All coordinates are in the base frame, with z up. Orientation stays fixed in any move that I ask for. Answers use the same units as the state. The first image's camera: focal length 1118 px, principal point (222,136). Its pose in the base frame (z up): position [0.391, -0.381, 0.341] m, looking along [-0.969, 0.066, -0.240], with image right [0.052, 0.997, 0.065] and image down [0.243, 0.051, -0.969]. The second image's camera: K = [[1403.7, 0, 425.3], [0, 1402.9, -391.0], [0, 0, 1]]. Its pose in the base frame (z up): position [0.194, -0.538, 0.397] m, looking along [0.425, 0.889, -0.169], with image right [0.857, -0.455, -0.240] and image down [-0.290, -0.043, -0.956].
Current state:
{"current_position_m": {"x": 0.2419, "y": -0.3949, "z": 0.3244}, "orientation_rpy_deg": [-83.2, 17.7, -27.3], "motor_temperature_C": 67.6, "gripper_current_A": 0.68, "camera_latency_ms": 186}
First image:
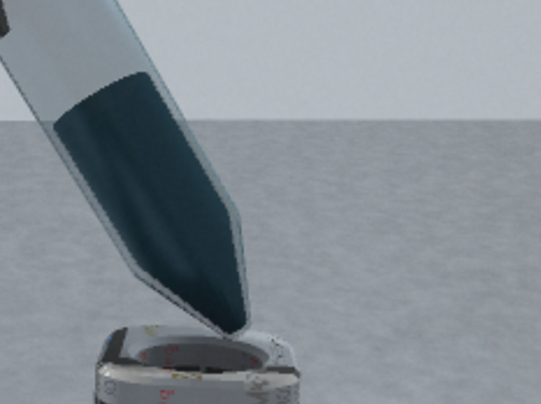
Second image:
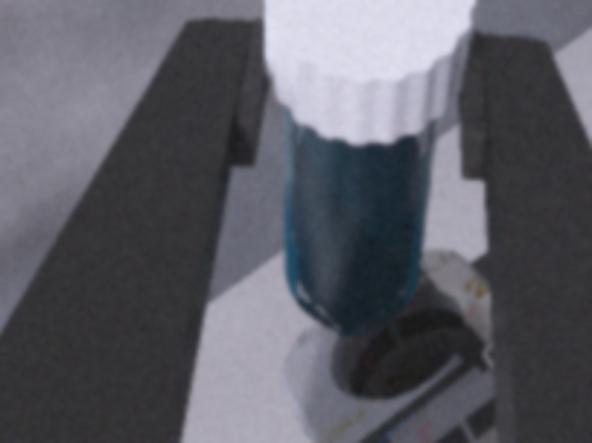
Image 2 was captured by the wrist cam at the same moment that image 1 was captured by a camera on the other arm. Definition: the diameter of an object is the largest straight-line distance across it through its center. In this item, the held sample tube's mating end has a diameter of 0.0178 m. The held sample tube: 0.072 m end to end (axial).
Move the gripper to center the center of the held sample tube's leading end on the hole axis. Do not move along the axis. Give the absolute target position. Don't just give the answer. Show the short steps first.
Now at {"x": 0.2419, "y": -0.3949, "z": 0.3244}
Move by {"x": 0.0041, "y": -0.0058, "z": 0.0007}
x: 0.2419 + 0.0041 = 0.2460
y: -0.3949 - 0.0058 = -0.4007
z: 0.3244 + 0.0007 = 0.3251
Answer: {"x": 0.2460, "y": -0.4007, "z": 0.3251}
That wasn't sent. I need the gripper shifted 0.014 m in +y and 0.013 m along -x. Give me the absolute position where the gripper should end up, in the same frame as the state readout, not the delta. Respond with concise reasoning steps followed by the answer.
Now at {"x": 0.2419, "y": -0.3949, "z": 0.3244}
Move by {"x": -0.0130, "y": 0.0140, "z": 0.0000}
x: 0.2419 - 0.0130 = 0.2289
y: -0.3949 + 0.0140 = -0.3809
z: 0.3244 + 0.0000 = 0.3244
Answer: {"x": 0.2289, "y": -0.3809, "z": 0.3244}
